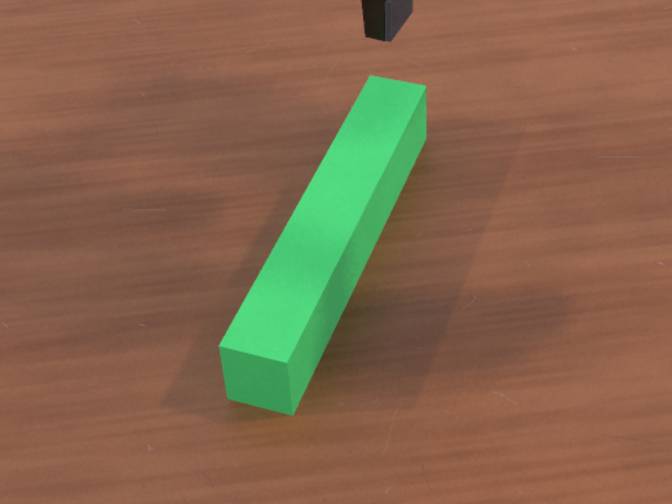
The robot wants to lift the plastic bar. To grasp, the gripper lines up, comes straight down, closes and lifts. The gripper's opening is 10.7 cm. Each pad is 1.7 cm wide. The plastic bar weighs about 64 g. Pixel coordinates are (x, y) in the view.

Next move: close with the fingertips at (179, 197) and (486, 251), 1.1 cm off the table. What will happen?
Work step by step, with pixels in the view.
Way in: clear.
The fingers overlap it by 1.3 cm from their tips.
Width at the pads: 2.1 cm
Once gripped, the pads press on it head-on.
Weight: about 64 g
Center of mass: (335, 229), 0.3 cm horizontally from the middle of where it's gripped
The pads can hold that.
Answer: It's held firmly, and lifts cleanly.
